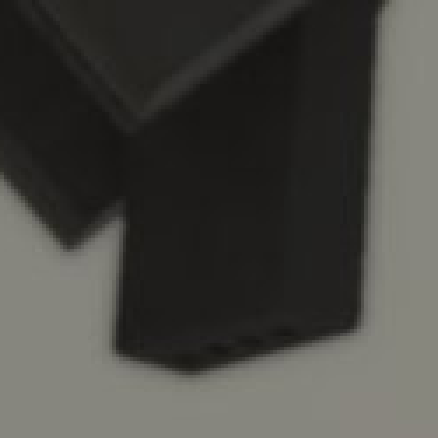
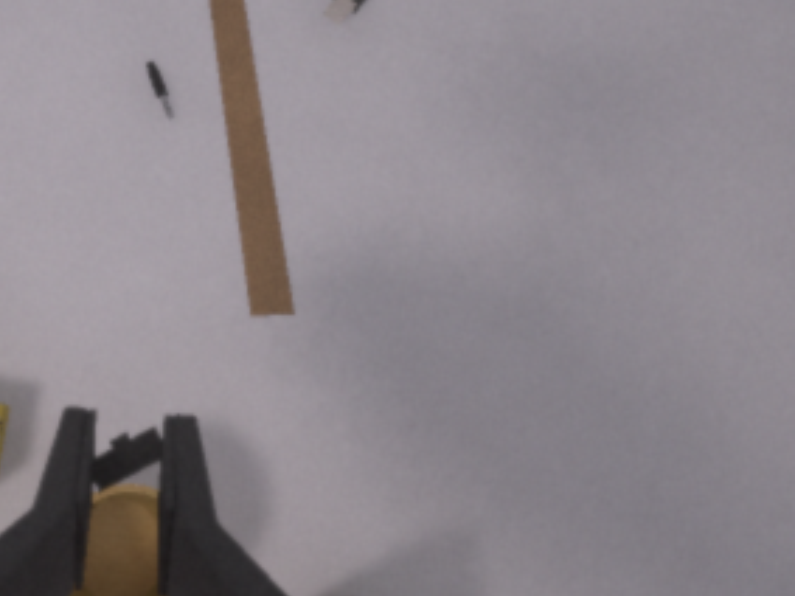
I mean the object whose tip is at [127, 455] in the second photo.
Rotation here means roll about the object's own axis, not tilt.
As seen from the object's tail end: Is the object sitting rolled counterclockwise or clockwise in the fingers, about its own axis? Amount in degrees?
29 degrees counterclockwise
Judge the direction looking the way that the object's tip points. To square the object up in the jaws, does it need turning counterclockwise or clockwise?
Clockwise
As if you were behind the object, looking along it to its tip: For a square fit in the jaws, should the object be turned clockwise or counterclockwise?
Clockwise
